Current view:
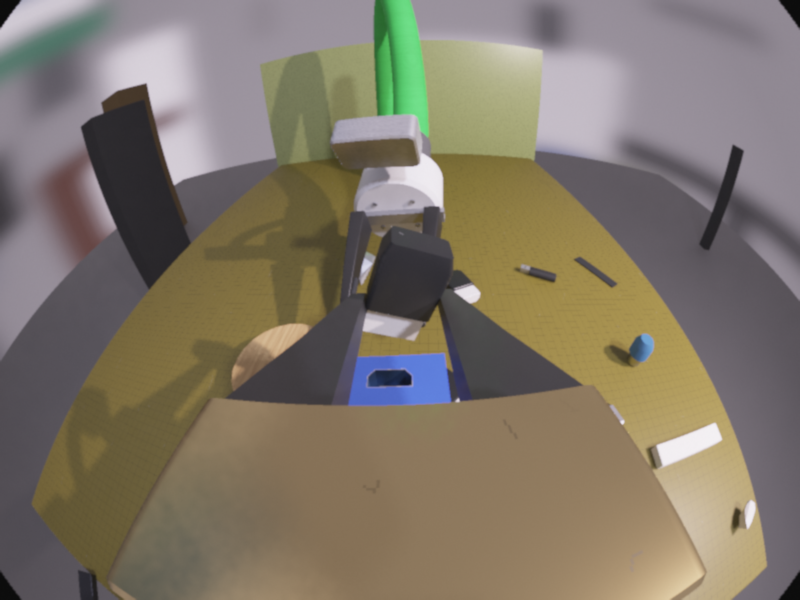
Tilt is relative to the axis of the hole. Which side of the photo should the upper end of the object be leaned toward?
The left.
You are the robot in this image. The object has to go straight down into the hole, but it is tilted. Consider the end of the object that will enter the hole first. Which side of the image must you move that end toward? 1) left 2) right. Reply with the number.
2
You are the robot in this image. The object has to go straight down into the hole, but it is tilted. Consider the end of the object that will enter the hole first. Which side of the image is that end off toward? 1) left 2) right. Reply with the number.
1
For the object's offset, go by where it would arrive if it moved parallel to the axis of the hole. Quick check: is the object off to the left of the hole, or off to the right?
It's off to the right.
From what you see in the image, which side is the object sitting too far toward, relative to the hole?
The right
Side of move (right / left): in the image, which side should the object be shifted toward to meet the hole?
Left
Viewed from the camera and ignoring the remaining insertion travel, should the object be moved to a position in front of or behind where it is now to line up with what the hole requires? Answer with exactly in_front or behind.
behind
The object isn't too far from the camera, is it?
No, it isn't.
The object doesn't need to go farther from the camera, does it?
Yes, it does.
